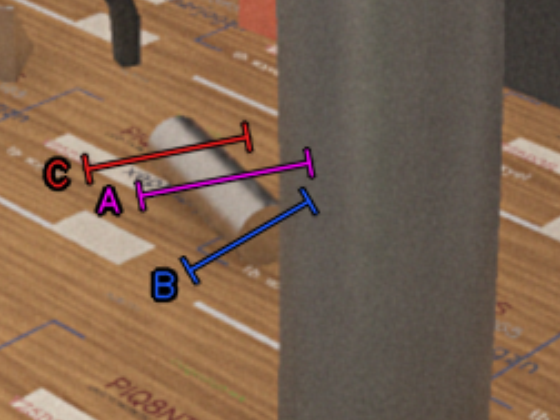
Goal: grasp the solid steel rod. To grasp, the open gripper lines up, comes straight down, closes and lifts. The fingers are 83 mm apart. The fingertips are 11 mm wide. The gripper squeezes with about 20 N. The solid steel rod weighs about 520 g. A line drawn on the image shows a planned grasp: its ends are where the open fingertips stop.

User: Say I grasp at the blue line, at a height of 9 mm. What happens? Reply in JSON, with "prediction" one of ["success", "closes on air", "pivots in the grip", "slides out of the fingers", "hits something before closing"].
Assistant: {"prediction": "pivots in the grip"}
